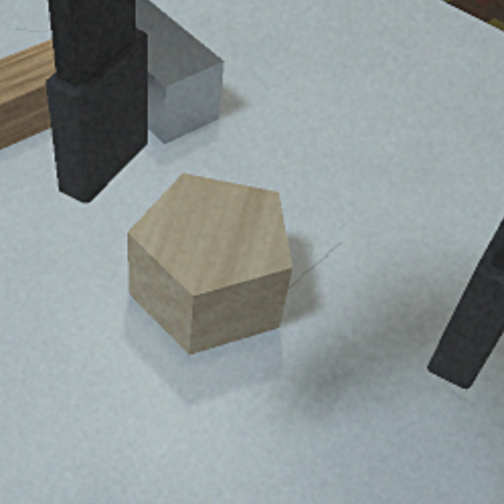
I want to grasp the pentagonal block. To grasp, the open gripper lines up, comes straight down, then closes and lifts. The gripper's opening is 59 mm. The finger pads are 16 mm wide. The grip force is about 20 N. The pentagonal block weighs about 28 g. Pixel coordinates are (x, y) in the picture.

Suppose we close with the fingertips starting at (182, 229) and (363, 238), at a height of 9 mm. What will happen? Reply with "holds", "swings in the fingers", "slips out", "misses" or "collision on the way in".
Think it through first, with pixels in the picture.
Way in: a finger hits the pentagonal block at (163, 203).
Answer: collision on the way in
